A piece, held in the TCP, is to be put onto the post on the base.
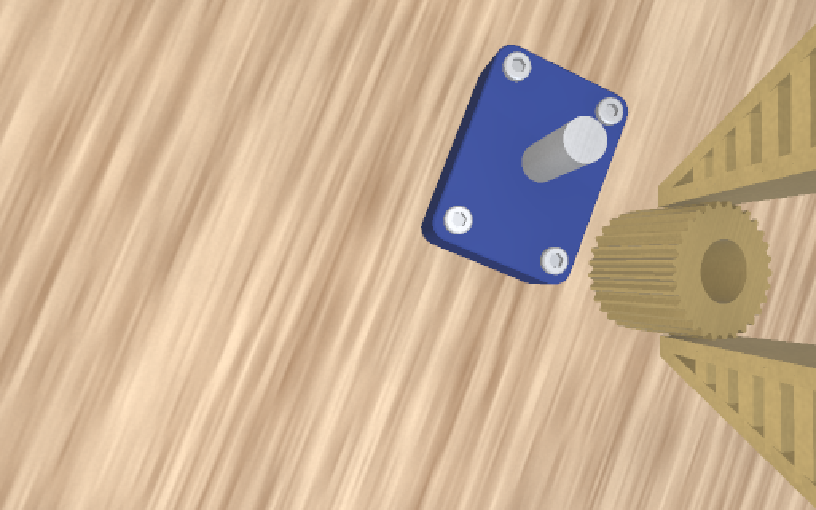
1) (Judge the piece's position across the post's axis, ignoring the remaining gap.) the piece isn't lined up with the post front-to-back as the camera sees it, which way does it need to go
forward, toward the camera
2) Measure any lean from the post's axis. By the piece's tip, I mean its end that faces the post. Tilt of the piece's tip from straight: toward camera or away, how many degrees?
Toward, 12.0°
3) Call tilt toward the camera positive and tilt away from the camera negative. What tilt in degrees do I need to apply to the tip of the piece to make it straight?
-12.0°
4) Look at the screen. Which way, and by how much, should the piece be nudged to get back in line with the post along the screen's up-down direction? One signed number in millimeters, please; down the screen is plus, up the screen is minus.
-27.8 mm
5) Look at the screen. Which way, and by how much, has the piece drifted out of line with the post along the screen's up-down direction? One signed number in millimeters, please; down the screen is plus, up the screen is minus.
+27.8 mm
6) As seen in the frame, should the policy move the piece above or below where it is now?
Above
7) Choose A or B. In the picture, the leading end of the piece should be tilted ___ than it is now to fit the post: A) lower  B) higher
A
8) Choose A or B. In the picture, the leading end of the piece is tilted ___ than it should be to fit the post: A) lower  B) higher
B
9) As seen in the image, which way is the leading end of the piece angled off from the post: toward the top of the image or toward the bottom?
top
